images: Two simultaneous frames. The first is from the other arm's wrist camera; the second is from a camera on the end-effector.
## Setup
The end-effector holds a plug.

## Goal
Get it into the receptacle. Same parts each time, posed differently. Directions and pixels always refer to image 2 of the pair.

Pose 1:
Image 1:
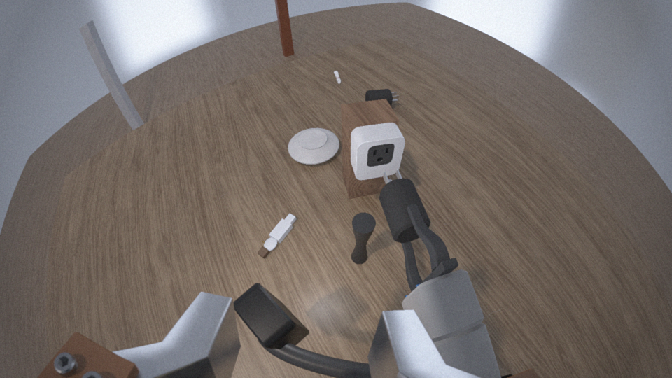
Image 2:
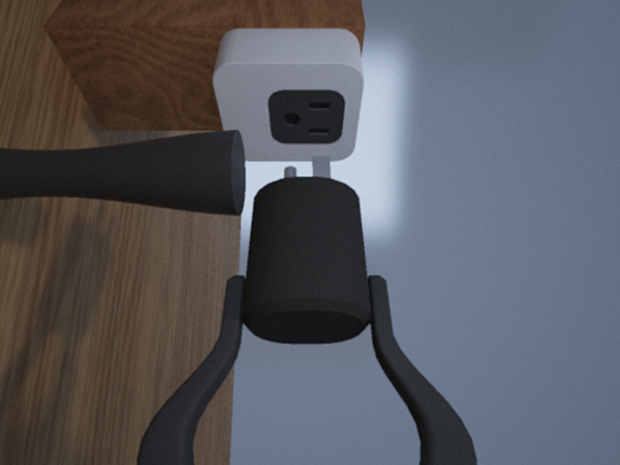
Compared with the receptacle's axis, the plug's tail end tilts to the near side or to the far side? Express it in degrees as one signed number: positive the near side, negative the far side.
0
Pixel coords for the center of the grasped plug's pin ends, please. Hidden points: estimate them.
(306, 169)

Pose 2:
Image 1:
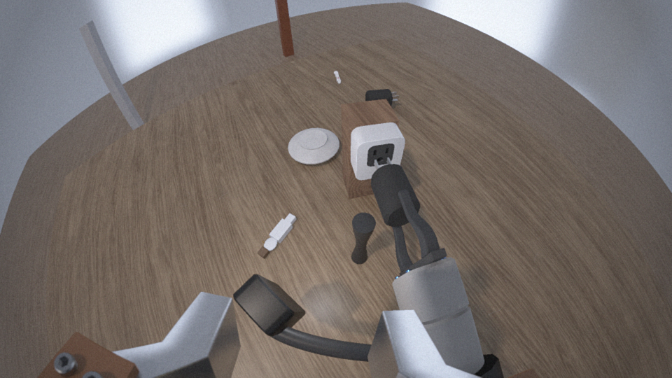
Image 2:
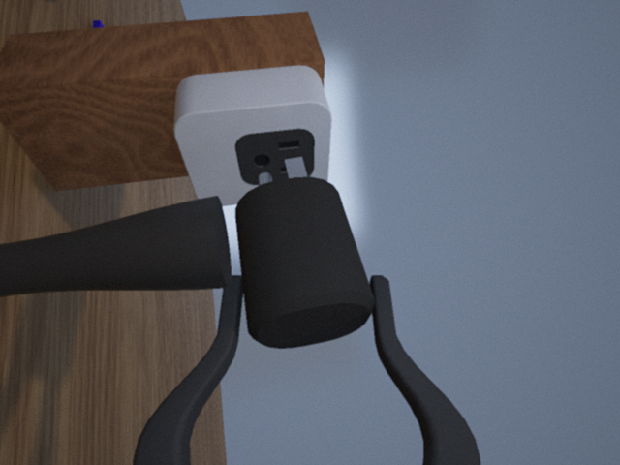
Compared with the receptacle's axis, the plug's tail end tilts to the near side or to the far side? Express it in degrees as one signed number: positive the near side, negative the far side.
0
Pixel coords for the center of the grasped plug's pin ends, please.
(280, 173)
